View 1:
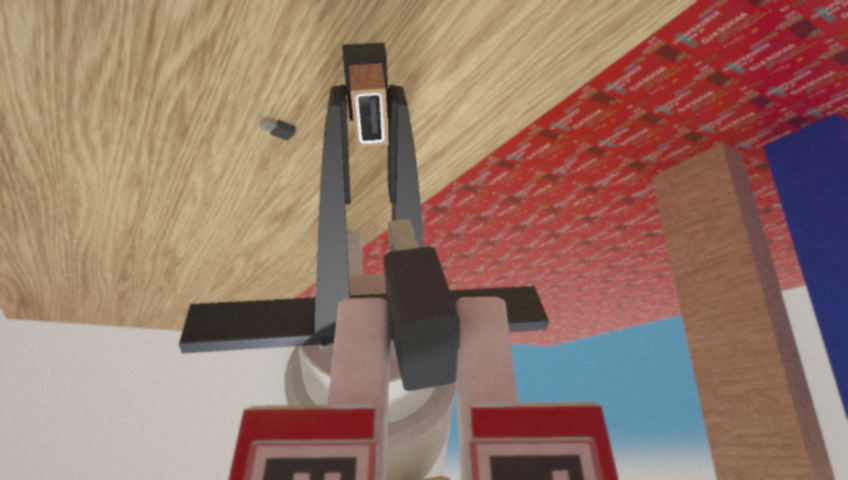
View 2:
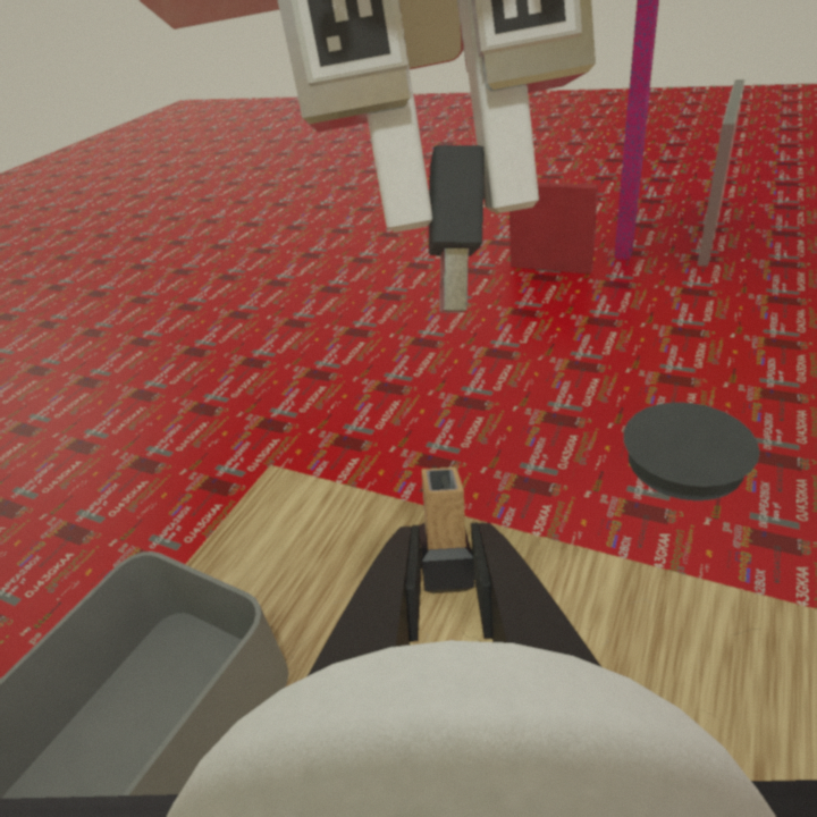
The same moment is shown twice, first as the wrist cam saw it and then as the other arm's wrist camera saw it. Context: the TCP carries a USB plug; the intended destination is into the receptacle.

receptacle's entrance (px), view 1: [370, 118]
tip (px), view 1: [399, 243]
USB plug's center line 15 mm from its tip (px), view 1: [413, 292]
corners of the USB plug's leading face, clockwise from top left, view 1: [387, 220], [409, 217], [411, 264], [390, 267]
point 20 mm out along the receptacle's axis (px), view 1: [375, 167]
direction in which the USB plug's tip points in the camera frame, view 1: [-0.20, -0.59, 0.78]
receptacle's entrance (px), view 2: [441, 479]
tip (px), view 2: [452, 312]
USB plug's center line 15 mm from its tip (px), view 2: [454, 235]
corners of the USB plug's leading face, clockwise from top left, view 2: [439, 313], [443, 310], [467, 311], [460, 313]
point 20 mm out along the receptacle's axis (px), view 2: [437, 393]
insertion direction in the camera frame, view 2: [0.06, 0.97, 0.23]
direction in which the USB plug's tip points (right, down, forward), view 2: [-0.01, 0.99, 0.11]
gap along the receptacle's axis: 38 mm
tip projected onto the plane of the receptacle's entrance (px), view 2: [459, 488]
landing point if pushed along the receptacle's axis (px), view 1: [385, 139]

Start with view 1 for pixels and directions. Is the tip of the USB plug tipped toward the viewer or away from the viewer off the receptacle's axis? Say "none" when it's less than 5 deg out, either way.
away

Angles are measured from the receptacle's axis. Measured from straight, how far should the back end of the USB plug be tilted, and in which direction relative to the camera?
7°, away from the camera

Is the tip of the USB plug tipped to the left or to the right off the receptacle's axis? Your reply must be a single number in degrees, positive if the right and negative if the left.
-4

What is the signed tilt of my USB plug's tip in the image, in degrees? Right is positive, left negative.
-4°

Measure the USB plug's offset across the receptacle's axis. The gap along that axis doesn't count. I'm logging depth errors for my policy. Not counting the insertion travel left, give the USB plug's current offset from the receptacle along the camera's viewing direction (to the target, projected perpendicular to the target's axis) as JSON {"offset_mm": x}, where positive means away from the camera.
{"offset_mm": 7}

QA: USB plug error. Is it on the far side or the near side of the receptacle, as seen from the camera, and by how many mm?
Far side, 7 mm
